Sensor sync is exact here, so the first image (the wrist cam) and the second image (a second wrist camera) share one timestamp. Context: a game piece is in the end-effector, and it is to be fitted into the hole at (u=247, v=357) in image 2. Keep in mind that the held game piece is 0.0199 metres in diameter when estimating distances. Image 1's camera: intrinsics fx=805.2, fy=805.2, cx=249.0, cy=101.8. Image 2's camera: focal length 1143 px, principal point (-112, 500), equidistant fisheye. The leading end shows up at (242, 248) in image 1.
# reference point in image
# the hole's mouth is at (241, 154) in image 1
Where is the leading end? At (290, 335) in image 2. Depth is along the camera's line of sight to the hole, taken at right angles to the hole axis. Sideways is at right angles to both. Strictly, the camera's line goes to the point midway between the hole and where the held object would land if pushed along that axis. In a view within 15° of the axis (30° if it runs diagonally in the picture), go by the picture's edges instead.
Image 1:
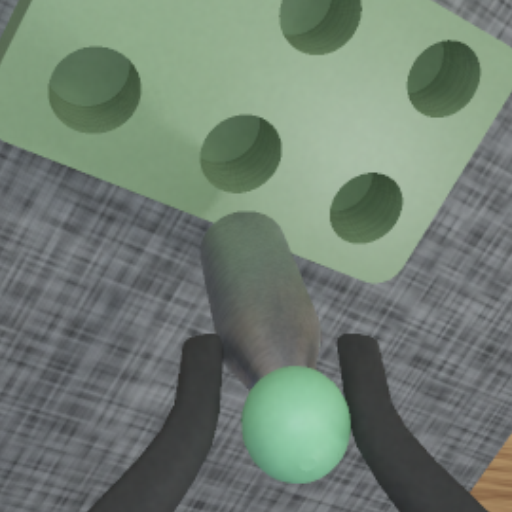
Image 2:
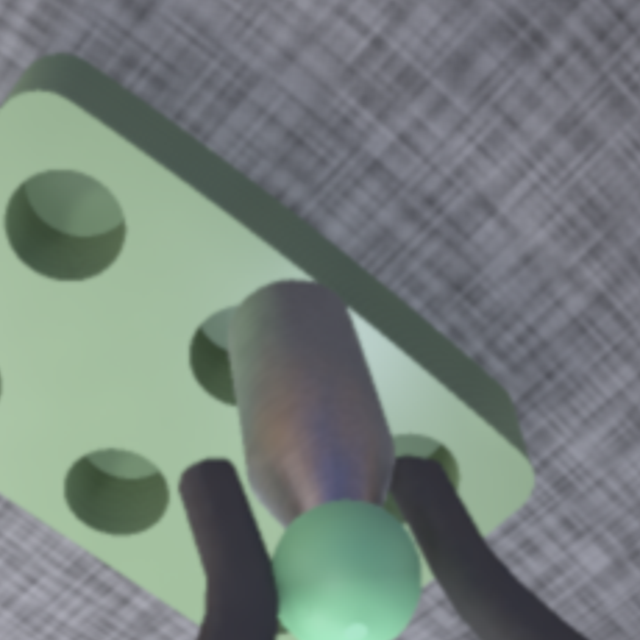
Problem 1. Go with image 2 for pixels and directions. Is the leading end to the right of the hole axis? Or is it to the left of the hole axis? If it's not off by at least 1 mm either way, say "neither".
Right
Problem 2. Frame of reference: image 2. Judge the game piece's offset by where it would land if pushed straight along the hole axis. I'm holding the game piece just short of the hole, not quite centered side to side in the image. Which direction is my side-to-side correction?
Leftward.
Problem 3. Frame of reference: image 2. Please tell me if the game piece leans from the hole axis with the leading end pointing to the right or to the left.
Left
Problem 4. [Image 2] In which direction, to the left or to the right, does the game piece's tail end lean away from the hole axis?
Right
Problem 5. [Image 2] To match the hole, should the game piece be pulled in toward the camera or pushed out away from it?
Pushed out
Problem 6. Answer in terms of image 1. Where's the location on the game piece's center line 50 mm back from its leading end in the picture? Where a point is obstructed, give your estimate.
(288, 398)
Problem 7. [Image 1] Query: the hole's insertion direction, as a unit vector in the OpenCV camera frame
[-0.27, -0.32, 0.91]
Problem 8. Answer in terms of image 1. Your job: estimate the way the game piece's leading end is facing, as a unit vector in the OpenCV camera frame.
[-0.16, -0.34, 0.93]
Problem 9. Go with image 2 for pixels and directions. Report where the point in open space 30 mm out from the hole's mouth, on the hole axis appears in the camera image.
(242, 455)
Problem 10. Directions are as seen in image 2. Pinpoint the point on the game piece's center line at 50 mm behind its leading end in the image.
(339, 544)
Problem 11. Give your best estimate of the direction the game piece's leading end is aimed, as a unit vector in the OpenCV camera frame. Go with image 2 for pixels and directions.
[0.17, -0.61, 0.78]
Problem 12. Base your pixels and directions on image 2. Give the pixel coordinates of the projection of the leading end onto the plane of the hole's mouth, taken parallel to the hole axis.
(288, 284)
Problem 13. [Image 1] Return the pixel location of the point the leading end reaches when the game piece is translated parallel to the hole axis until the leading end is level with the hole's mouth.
(223, 213)
